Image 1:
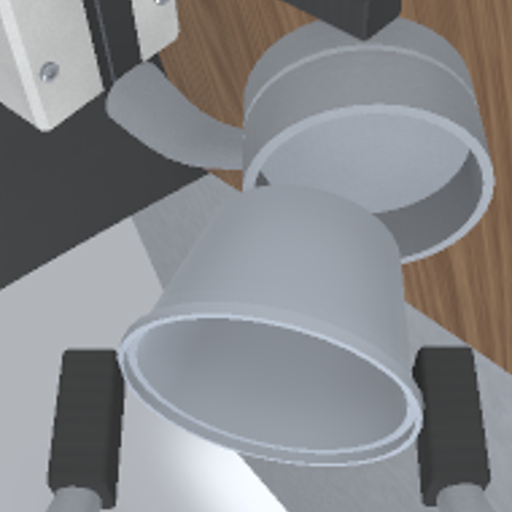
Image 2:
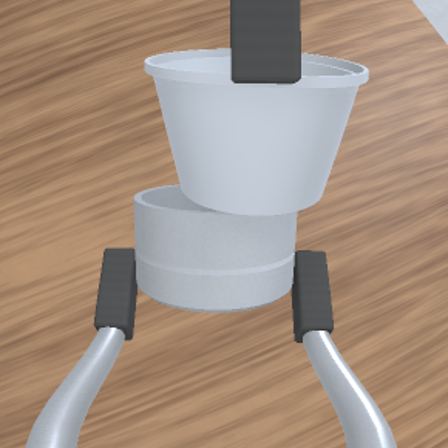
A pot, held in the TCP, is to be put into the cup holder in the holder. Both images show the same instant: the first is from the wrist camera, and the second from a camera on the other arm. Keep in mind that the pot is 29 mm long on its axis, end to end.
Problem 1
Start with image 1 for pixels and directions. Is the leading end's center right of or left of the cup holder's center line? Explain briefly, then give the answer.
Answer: Leading end at (304,250), cup holder at (369,196)
Gap along the axis ≈ 4.8 mm
Pushed straight in, it lands at (303,228)
Its miss has a component of 67.9 px left
Scale that way ≈ 5.84 px/mm
Offset = 67.9 / 5.84 = 11.6 mm
Answer: Left
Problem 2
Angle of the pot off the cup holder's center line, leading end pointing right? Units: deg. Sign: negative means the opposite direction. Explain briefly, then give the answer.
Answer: Leading end at (304,250)
20 mm back along its center line: (279,349)
If it were straight, that would be at (307,351)
The difference has a component of 27.8 px left
At about 6.28 px/mm, that's 27.8 / 6.28 = 4.4 mm
Its back end leans asin(4.4 / 20) = 13° that way, so its leading end points right
Answer: 13
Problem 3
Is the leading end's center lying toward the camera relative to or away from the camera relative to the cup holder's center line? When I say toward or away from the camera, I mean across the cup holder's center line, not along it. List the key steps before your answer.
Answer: Image 1: leading end at (304,250), cup holder at (369,196)
Image 2: leading end at (251,185), cup holder at (215,195)
Let g be the gap along the axis, d the offset away from image 1's camera, and s the offset to the right in image 1
s ≈ -11.6 mm
In image 1 it looks 8.1 mm out along the axis: 0.77 g + 0.64 d + 0.04 s = 8.1
In image 2 it looks 8.4 mm across the axis (right is positive): 1.0 d - 0.08 s = 8.4
Solving: g = 4.9 mm, d = 7.5 mm
Answer: Away
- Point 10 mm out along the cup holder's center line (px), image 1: (373,243)
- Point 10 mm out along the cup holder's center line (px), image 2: (216,157)
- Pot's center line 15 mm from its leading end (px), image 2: (254,123)
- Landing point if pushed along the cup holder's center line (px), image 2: (251,204)
